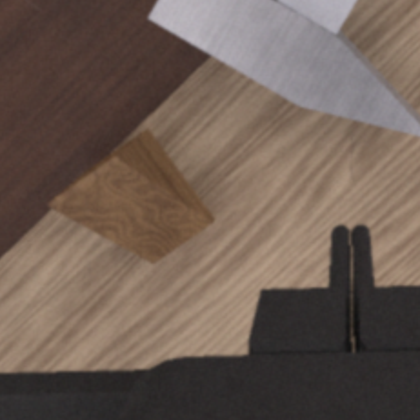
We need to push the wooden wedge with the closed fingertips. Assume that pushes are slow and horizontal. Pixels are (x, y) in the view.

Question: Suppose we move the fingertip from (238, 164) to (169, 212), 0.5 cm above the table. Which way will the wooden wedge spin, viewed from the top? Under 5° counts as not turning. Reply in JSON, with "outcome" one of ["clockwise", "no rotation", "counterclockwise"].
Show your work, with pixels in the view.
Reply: In the view, it goes mostly left.
The center of mass is at (132, 193). Projected to the push's height, it's at (137, 187).
The push's line passes below the center of mass.
Pushing left, below the center of mass, turns it clockwise.
Answer: {"outcome": "clockwise"}
